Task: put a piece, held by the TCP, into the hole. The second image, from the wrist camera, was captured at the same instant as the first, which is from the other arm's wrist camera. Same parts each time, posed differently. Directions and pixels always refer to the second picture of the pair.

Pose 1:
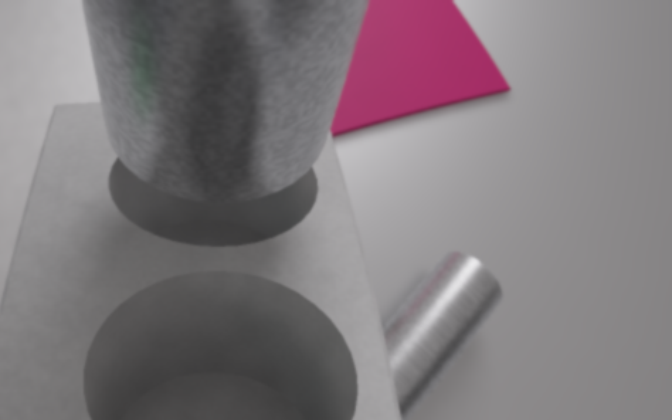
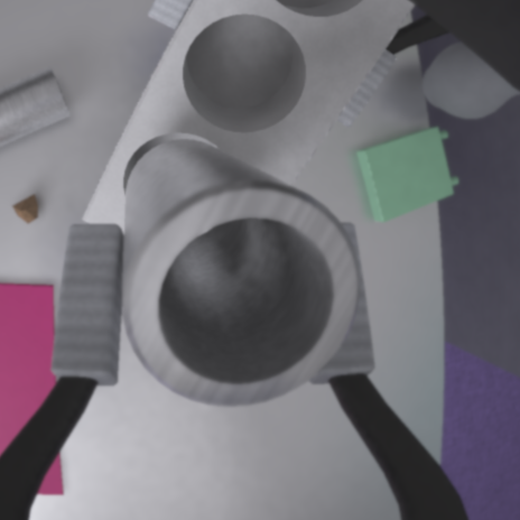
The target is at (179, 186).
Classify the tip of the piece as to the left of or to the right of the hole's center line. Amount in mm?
1.5 mm right
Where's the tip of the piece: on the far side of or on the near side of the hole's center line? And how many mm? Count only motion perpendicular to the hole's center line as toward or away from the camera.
3.8 mm to the near side
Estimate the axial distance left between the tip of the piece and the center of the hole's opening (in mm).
13.5

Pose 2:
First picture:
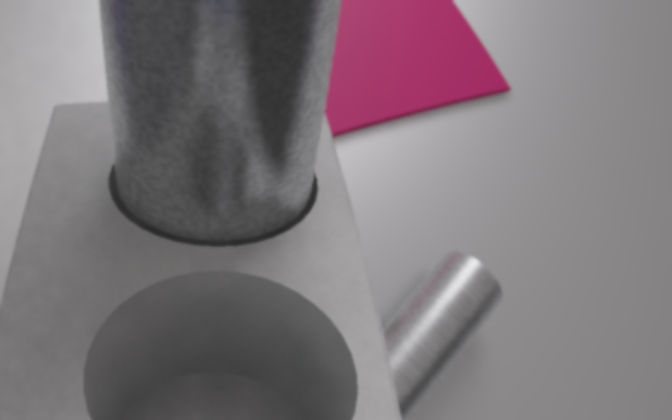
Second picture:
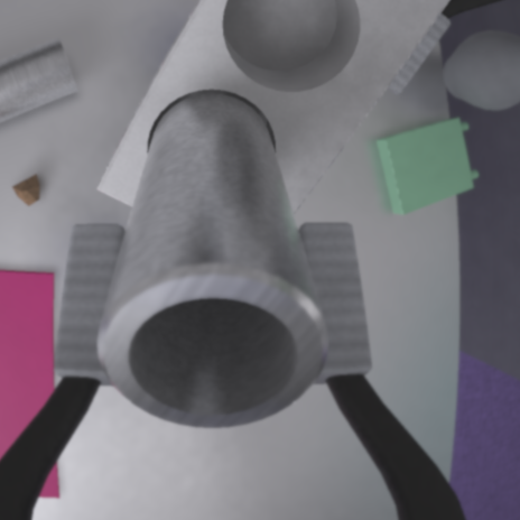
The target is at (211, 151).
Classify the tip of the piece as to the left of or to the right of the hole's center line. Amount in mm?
0.0 mm
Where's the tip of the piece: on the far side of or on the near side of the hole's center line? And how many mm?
0.1 mm to the near side
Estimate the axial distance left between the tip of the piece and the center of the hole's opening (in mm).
0.2

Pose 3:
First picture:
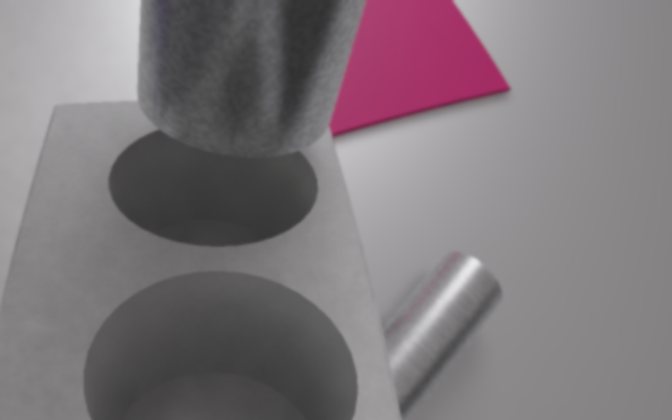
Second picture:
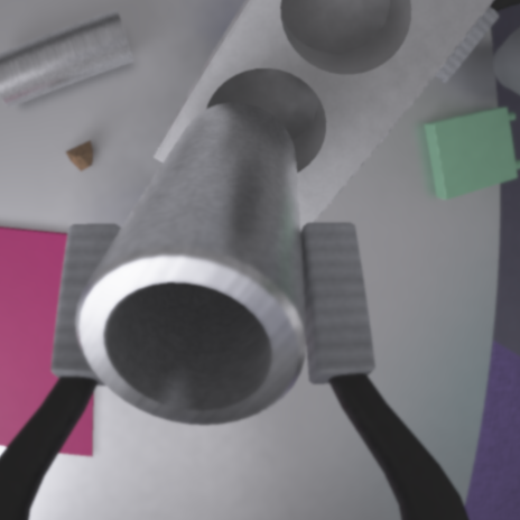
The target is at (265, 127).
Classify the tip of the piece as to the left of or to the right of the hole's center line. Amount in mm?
6.1 mm left
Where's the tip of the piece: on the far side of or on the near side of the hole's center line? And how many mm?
5.2 mm to the far side
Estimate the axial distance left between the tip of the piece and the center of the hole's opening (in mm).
8.8

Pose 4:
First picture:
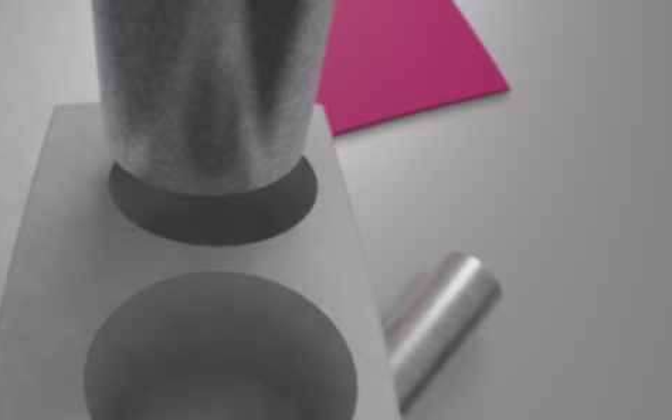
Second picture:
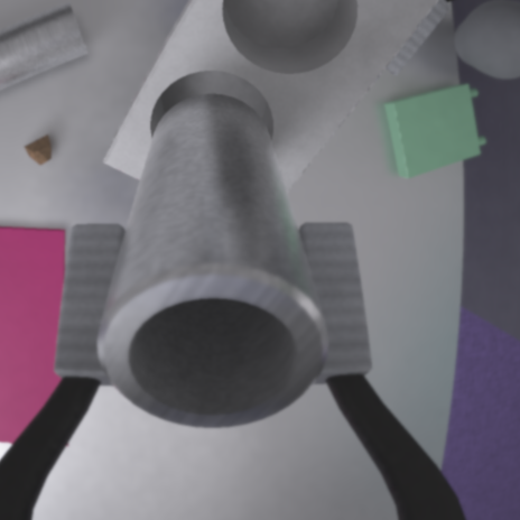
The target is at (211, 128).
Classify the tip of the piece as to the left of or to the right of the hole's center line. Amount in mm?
0.3 mm right
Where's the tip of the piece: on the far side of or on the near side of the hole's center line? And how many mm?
2.1 mm to the far side
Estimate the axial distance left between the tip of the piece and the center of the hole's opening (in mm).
7.4

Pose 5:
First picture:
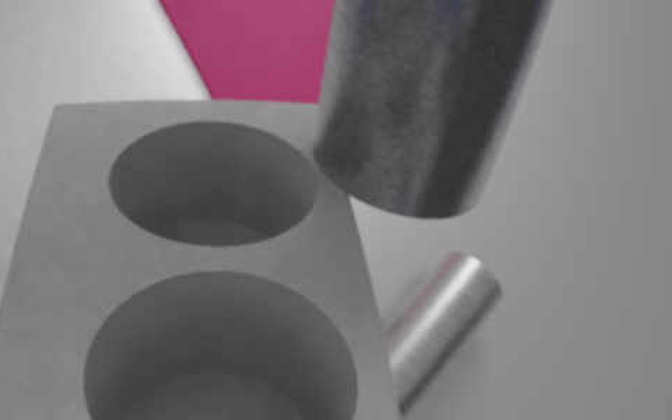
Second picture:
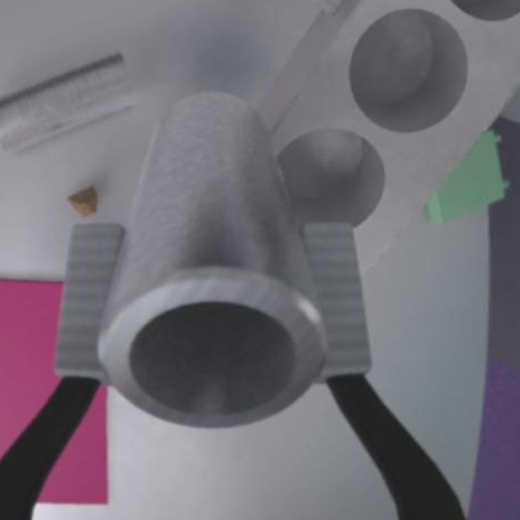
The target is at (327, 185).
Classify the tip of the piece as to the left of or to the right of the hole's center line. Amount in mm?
23.8 mm left
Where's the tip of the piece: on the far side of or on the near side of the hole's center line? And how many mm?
16.5 mm to the near side
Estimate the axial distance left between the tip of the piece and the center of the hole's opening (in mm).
0.1

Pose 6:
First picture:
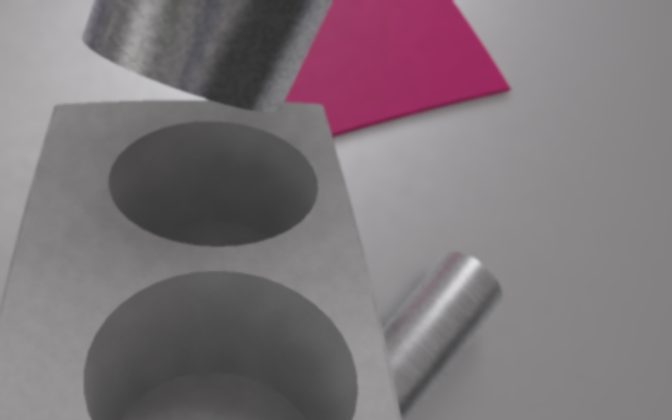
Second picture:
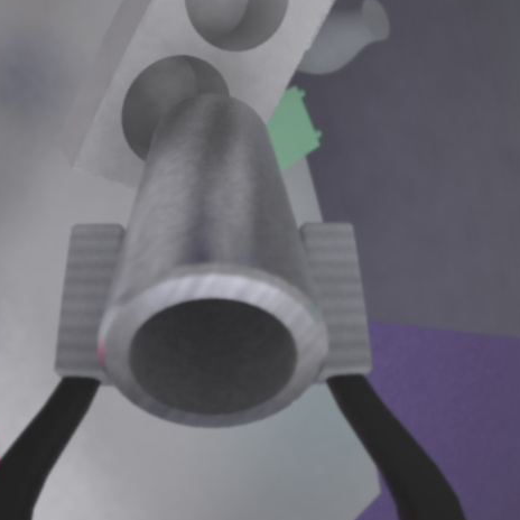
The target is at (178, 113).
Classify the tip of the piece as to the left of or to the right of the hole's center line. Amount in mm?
1.6 mm right
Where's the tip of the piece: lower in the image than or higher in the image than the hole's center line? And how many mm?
5.4 mm lower
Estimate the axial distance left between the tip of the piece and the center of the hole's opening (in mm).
15.4
